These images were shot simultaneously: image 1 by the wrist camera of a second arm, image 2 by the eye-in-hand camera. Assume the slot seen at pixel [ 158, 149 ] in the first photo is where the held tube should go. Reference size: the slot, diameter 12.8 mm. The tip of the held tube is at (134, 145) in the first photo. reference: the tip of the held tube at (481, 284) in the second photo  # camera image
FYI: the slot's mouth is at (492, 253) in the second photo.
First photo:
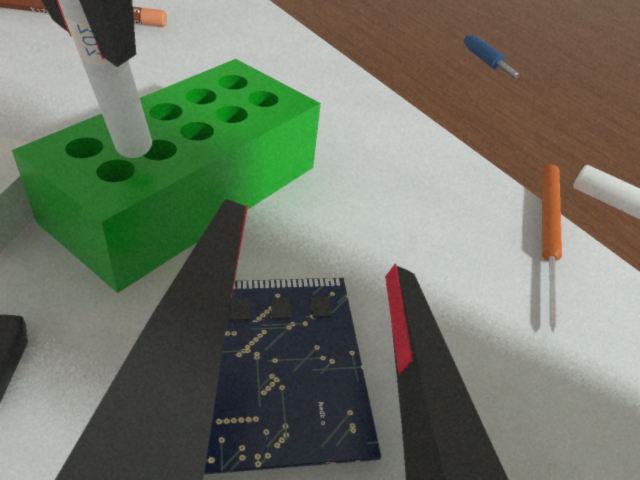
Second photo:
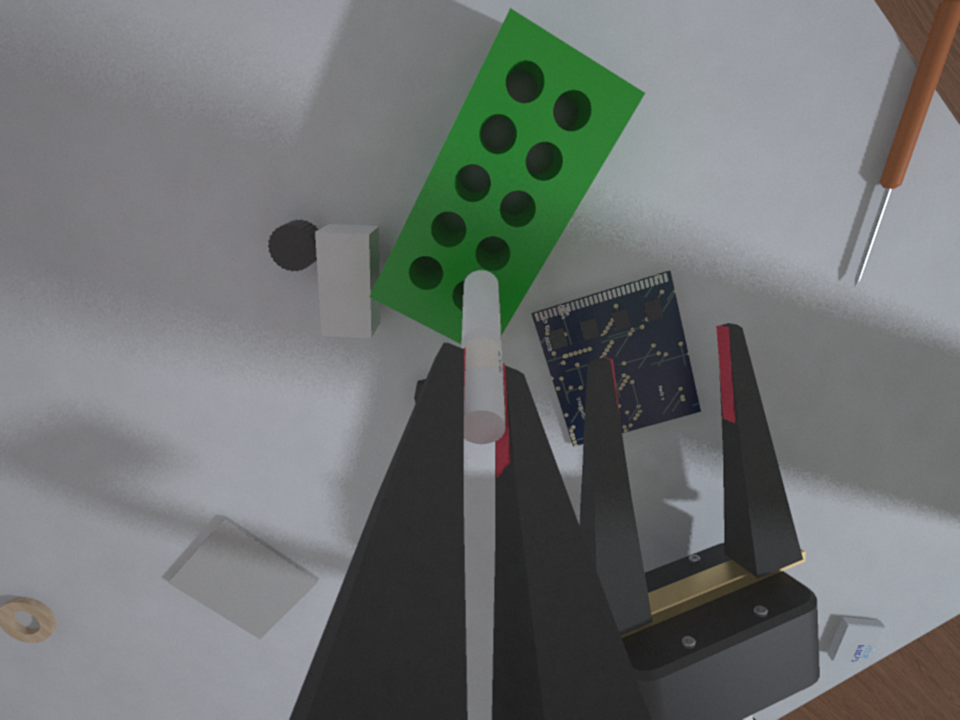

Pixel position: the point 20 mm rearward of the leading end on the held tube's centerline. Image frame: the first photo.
(119, 103)
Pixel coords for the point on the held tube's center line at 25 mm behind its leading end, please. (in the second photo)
(481, 323)
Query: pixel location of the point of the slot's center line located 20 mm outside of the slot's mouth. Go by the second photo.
(492, 266)
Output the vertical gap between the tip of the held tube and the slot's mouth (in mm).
7.2
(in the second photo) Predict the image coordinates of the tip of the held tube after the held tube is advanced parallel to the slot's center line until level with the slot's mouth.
(481, 279)
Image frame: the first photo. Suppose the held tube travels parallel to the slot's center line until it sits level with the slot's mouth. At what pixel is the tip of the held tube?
(136, 162)
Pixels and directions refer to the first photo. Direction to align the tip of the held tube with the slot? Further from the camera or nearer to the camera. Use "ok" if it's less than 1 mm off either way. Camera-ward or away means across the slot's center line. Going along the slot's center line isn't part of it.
Further
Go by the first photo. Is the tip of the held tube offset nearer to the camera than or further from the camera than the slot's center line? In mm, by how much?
6.4 mm nearer
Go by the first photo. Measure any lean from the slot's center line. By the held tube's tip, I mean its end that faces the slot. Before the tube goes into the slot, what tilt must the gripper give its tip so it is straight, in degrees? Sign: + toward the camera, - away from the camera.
+15°
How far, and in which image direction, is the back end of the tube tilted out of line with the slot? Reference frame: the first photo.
6° to the left
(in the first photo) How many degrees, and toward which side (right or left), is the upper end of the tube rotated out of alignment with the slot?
6° to the left
